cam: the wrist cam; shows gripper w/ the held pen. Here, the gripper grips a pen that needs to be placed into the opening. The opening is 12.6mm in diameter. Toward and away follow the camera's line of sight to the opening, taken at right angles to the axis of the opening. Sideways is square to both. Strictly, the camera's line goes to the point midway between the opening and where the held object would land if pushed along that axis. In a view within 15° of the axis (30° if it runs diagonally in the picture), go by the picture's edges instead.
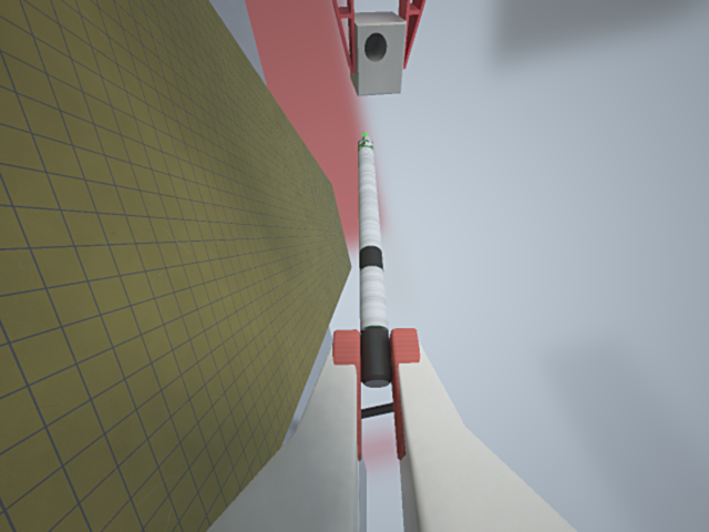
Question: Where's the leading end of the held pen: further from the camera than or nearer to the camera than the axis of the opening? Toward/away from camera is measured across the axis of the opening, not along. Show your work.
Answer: Leading end at (364, 132), opening at (375, 47)
Gap along the axis ≈ 16.7 mm
Pushed straight in, it lands at (360, 120)
Its miss has a component of 49.9 px further from the camera
Scale that way ≈ 1.84 px/mm
Offset = 49.9 / 1.84 = 27.1 mm
Answer: Further
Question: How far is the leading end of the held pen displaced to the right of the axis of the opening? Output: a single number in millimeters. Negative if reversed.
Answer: -26.1
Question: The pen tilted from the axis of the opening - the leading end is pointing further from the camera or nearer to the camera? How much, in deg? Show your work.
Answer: Leading end at (364, 132)
50 mm back along its center line: (366, 177)
If it were straight, that would be at (381, 176)
The difference has a component of 6.5 px nearer to the camera
At about 1.8 px/mm, that's 6.5 / 1.8 = 3.6 mm
Its rear end leans asin(3.6 / 50) = 4° that way, so its leading end points further from the camera
Answer: Further, 4 degrees
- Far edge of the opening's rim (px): (380, 59)
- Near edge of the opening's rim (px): (370, 34)
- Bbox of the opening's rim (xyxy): [364, 32, 386, 62]
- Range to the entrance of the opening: 19.1 cm
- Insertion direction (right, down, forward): [-0.17, -0.76, 0.63]
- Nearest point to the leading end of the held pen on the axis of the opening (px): (381, 55)
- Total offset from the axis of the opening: 37.6 mm
